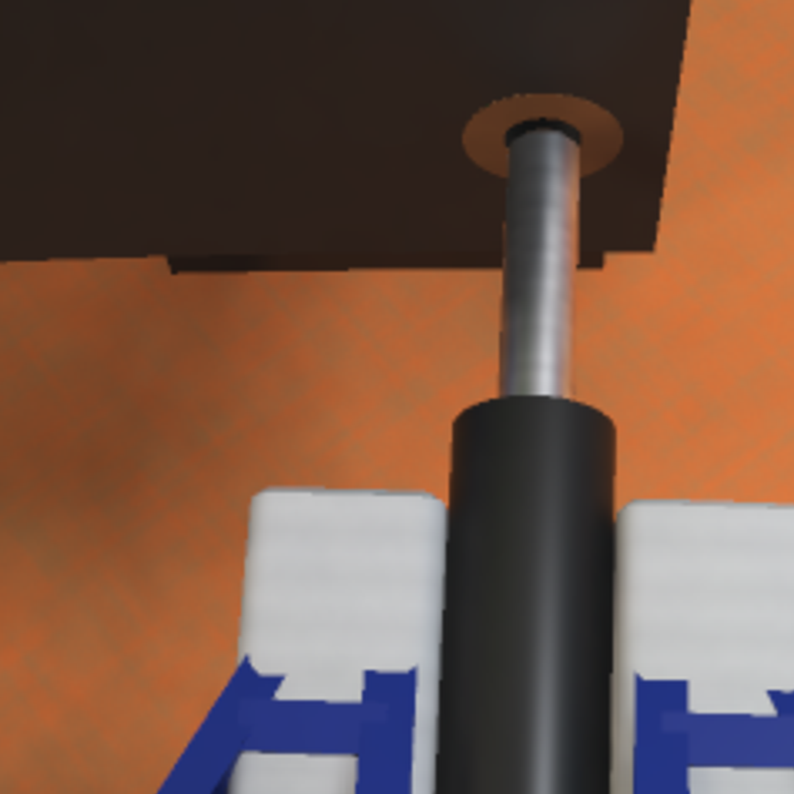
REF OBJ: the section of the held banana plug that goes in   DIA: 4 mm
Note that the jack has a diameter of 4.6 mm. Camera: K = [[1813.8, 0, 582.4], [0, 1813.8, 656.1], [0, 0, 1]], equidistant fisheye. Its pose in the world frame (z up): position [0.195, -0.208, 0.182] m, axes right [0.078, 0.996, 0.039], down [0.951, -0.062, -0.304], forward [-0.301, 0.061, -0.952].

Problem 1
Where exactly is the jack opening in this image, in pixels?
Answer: (542,139)

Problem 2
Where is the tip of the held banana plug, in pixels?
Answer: (544,143)

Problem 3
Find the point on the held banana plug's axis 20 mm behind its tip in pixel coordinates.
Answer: (532,466)

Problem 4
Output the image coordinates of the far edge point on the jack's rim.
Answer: (542,160)

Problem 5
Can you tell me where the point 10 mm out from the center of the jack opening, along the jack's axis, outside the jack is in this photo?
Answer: (543,287)

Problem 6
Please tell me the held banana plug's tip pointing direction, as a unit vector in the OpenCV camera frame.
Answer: [0.02, -0.95, 0.31]

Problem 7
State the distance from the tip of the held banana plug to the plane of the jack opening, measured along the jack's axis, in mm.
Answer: 2 mm

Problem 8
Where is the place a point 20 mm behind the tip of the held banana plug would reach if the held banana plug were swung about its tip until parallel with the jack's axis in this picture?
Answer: (547,467)

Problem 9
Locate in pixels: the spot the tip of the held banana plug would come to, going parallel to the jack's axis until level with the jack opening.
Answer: (544,111)

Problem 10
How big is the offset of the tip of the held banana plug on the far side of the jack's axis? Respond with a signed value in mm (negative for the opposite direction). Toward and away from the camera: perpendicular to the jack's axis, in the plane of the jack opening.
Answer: -3

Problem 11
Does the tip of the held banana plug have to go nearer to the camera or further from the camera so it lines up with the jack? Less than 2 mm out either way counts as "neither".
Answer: Further

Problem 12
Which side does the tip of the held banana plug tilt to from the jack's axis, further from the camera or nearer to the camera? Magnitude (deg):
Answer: 0 deg

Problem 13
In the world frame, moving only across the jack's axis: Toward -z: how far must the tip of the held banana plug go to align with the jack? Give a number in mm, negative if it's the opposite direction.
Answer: 3

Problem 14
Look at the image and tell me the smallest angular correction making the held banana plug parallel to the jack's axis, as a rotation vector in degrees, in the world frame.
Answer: [0, 0, 2]
